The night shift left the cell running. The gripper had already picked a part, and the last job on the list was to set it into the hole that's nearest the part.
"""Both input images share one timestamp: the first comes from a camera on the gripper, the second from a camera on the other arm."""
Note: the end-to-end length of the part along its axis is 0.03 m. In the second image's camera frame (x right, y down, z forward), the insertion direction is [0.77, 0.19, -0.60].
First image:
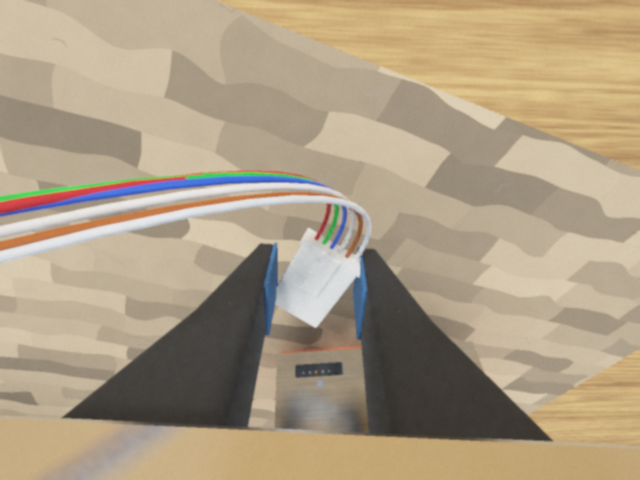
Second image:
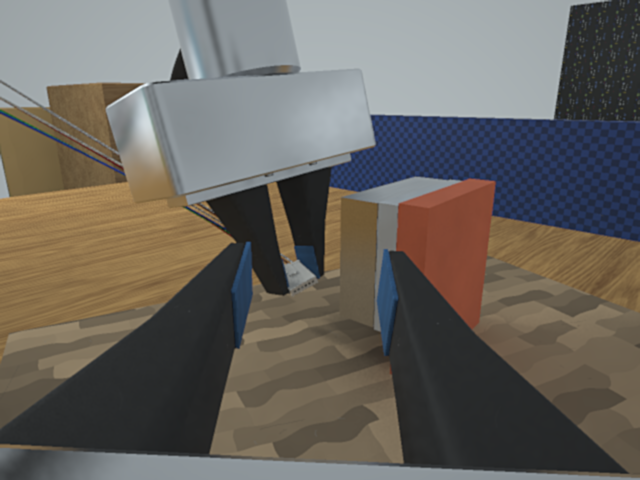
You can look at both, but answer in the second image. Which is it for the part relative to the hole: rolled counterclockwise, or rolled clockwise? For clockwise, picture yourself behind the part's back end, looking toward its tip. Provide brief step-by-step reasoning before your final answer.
Across its tip, its midline runs from (290, 293) to (316, 279)
Matched to the hole, that would run from (289, 288) to (317, 284)
So it's rolled about 21° clockwise
=> clockwise
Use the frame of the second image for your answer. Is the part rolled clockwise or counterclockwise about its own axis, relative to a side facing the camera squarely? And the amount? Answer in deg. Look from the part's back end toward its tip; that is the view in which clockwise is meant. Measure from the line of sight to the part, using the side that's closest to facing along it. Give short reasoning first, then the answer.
Across its tip, its midline runs from (290, 293) to (316, 279)
Square to the camera, that would run from (293, 297) to (314, 275)
So it's rolled about 19° counterclockwise
=> counterclockwise, 19°
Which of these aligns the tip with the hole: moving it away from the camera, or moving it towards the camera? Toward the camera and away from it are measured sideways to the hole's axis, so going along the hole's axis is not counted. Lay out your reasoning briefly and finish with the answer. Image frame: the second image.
The second image: tip at (304, 286), hole at (357, 291)
The first image: tip at (294, 309), hole at (319, 369)
Let g be the gap along the axis, d the offset away from the second image's camera, and s the offset downward in the second image
s ≈ 6.5 mm
In the second image it looks 31.1 mm out along the axis: 0.86 g - 0.51 d + 0.01 s = 31.1
In the first image it looks -6.7 mm across the axis (right is positive): 0.88 d - 0.47 s = -6.7
Solving: g = 33.6 mm, d = -4.1 mm
=> away
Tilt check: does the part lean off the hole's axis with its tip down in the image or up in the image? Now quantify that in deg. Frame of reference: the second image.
down, 13°
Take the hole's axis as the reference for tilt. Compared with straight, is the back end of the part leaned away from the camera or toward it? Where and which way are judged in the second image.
Away from the camera
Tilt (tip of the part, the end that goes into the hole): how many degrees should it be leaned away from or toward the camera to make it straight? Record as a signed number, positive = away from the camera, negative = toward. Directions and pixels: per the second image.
24°
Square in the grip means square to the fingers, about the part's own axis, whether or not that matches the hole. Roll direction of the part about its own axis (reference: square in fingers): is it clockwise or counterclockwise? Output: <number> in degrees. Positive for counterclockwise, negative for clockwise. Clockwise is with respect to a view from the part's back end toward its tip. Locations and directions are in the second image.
-16
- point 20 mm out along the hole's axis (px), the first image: (317, 341)
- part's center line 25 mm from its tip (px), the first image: (327, 260)
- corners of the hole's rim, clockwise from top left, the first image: (295, 364), (342, 361), (344, 374), (295, 378)
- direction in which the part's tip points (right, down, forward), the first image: [-0.43, 0.67, 0.61]
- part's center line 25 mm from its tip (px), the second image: (289, 272)
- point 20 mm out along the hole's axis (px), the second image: (329, 283)
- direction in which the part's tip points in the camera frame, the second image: [0.40, 0.28, -0.87]
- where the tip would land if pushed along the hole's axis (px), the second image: (350, 301)
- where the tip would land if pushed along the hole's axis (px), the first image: (301, 362)
